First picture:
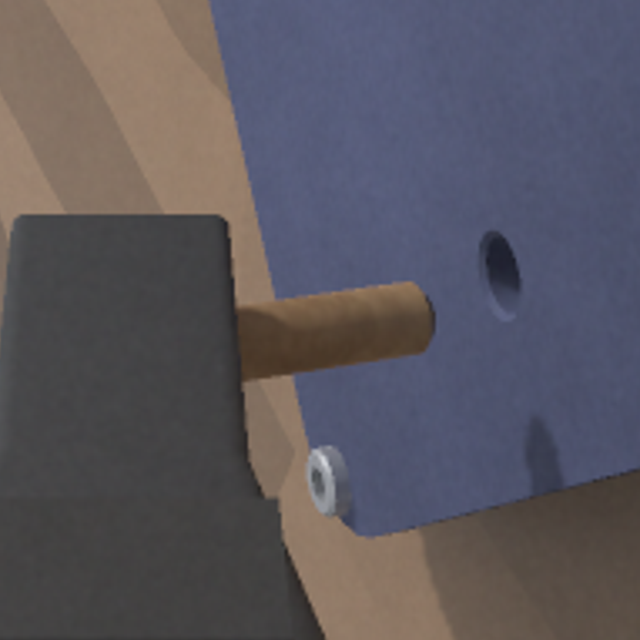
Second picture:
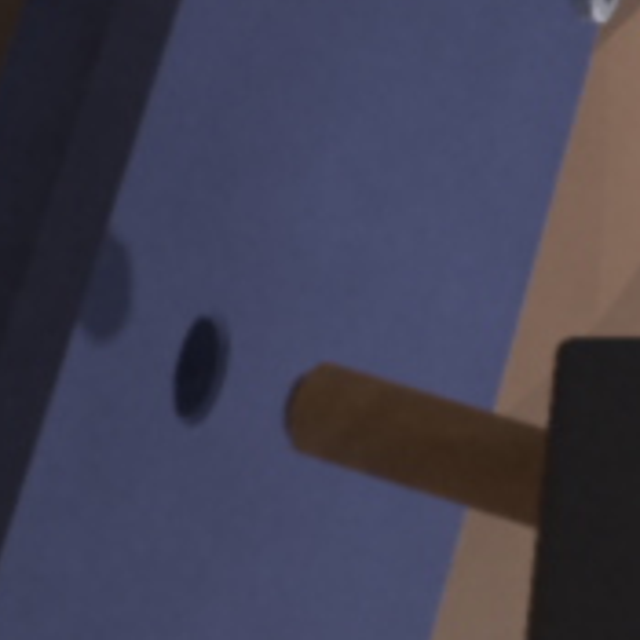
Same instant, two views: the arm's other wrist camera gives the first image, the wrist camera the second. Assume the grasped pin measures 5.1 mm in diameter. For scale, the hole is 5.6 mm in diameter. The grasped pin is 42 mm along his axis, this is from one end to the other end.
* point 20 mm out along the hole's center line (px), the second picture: (545, 440)
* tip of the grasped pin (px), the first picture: (424, 316)
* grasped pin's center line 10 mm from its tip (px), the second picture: (468, 456)
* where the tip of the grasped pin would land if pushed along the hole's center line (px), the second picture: (181, 378)
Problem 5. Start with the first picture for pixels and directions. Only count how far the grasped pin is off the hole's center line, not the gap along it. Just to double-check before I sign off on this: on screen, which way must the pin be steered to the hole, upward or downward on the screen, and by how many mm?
Upward, 1.9 mm
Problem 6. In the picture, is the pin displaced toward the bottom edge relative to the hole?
Yes
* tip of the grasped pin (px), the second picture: (297, 402)
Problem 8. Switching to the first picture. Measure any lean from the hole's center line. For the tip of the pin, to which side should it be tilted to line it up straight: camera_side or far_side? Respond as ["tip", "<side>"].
["tip", "camera_side"]
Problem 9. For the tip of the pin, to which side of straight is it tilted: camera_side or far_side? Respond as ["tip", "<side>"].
["tip", "far_side"]
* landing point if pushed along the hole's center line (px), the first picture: (512, 301)
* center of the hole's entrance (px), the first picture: (499, 275)
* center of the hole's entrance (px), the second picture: (202, 368)
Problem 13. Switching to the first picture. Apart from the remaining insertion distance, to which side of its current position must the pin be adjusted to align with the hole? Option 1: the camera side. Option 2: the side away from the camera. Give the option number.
2
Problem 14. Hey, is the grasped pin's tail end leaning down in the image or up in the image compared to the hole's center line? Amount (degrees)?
up, 1°
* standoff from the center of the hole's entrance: 6.8 mm
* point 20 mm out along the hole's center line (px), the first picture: (236, 320)
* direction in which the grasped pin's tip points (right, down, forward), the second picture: [-0.93, -0.25, 0.28]
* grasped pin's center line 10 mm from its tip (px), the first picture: (294, 335)
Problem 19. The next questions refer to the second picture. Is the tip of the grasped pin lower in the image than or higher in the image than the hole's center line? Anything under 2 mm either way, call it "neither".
neither
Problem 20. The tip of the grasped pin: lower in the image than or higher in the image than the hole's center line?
lower
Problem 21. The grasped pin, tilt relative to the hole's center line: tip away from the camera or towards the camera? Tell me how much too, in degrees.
0°
